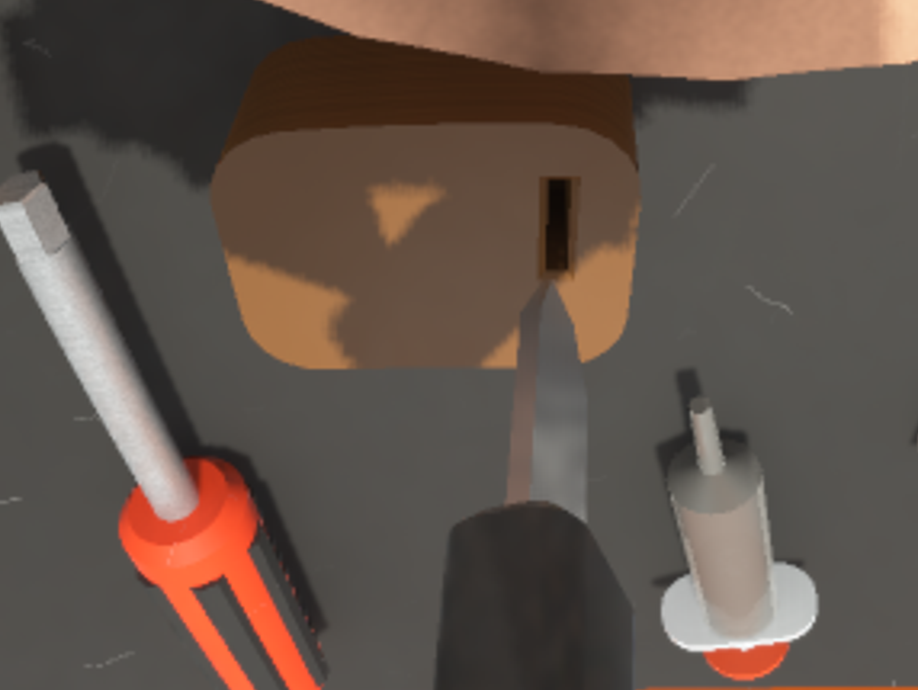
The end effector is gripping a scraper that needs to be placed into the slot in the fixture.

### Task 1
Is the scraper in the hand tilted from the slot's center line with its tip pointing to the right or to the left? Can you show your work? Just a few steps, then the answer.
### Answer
Tip at (558, 302)
30 mm back along its center line: (547, 553)
If it were straight, that would be at (559, 551)
The difference has a component of 12.8 px to the left
At about 12.02 px/mm, that's 12.8 / 12.02 = 1.1 mm
Its back end leans asin(1.1 / 30) = 2° that way, so its tip points to the right
So: right

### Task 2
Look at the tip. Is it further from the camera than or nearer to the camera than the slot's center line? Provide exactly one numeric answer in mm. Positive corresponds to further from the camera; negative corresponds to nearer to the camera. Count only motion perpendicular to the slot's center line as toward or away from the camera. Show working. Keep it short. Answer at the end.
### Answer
Tip at (558, 302), slot at (558, 231)
Gap along the axis ≈ 22.4 mm
Pushed straight in, it lands at (557, 173)
Its miss has a component of 57.8 px nearer to the camera
Scale that way ≈ 6.5 px/mm
Offset = 57.8 / 6.5 = 8.9 mm
So: -8.9

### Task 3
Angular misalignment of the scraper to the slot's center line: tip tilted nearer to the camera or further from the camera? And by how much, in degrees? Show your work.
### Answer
If it were straight, the scraper would be seen about 43° from end-on
It's seen about 44° from end-on
Its back end leans 44 - 43 = 1° further from the camera, so its tip points nearer to the camera
So: 1 degree nearer

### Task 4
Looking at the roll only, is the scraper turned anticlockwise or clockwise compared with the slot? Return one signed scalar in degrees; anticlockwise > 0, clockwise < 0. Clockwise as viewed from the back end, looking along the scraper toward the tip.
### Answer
20

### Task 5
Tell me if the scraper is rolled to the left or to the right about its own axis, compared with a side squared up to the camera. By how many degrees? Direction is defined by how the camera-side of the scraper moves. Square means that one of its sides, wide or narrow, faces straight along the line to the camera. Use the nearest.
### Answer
21 degrees left

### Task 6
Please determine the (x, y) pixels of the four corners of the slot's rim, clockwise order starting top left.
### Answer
(547, 182), (572, 183), (567, 275), (545, 275)

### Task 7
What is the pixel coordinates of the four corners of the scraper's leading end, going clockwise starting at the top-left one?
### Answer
(542, 280), (552, 278), (573, 324), (564, 326)

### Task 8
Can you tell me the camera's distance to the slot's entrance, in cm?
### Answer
12.8 cm

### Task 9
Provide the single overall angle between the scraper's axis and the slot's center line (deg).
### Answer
2
